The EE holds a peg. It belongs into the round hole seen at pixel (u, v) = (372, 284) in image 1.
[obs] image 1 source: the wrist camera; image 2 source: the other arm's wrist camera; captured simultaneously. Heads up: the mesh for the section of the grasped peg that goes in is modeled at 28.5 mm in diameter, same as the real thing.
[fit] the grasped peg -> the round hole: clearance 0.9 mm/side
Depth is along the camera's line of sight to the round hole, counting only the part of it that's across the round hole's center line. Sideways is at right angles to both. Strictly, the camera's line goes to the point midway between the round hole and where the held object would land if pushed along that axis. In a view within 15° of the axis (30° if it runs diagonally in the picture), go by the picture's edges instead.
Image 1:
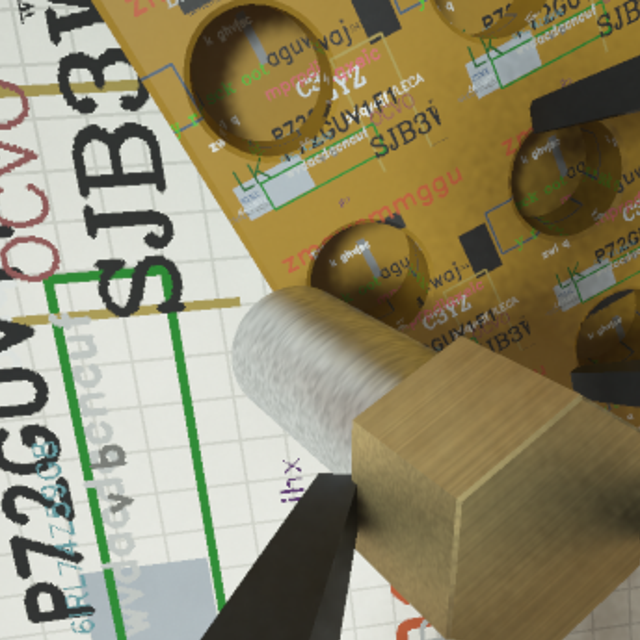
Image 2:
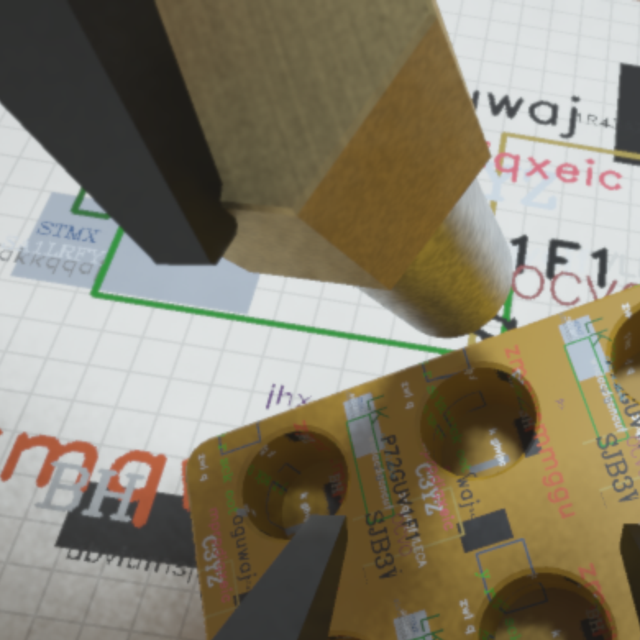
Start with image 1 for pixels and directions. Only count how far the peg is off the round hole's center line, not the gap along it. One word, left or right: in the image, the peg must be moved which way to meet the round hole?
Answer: right

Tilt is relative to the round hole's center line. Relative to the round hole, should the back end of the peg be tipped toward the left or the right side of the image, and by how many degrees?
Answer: Toward the left side, 18 degrees

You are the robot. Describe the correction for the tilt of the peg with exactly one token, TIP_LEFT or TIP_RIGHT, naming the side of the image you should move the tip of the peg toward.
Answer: TIP_RIGHT
